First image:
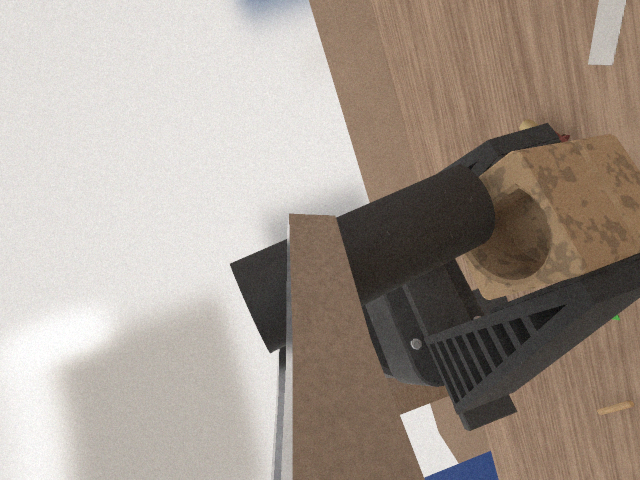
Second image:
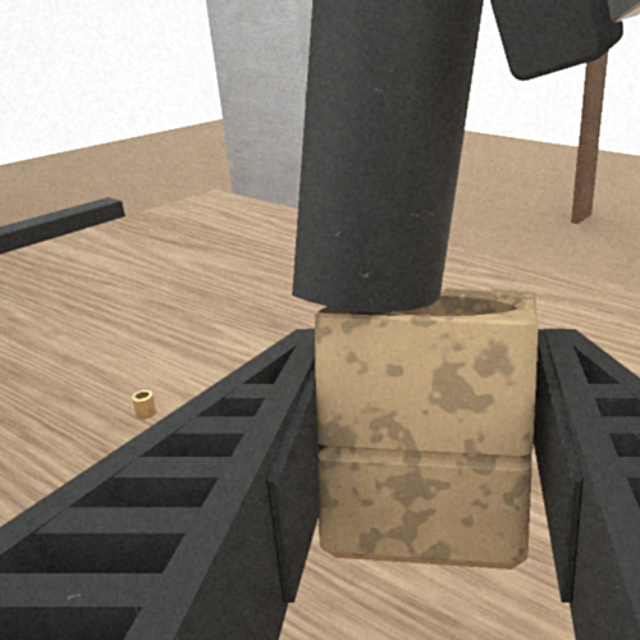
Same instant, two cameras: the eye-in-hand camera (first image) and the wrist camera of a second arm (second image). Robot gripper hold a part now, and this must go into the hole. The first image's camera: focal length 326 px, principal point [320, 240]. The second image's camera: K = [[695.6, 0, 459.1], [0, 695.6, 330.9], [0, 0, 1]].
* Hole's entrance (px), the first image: [497, 233]
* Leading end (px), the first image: [457, 205]
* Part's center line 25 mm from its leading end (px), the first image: [369, 246]
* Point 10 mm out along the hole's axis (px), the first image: [463, 243]
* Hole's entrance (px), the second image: [437, 300]
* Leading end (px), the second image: [357, 282]
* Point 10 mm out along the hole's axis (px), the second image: [438, 225]
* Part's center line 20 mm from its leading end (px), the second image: [373, 123]
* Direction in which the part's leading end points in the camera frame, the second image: [-0.15, 0.93, 0.35]
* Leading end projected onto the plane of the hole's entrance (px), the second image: [357, 302]
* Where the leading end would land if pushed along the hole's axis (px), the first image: [466, 203]

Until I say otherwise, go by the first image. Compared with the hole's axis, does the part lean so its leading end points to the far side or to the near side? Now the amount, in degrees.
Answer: 6 deg to the near side

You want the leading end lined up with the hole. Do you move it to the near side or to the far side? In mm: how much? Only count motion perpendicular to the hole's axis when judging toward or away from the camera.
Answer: 6.5 mm to the near side

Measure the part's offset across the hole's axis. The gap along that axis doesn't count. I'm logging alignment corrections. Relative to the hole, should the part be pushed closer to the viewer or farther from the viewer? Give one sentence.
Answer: It should be pushed closer to the viewer.

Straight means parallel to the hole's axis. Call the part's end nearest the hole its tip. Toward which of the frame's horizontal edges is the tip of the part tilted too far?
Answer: Toward the top edge

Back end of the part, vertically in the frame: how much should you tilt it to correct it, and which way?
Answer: 10°, up

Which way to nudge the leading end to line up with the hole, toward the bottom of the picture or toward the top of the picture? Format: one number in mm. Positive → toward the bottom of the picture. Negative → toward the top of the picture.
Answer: +8.7

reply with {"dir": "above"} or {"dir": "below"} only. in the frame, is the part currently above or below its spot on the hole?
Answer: {"dir": "above"}

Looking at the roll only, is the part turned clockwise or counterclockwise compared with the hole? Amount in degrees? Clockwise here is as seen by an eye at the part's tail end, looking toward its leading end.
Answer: 4 deg counterclockwise

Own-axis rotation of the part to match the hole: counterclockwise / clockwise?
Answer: Clockwise
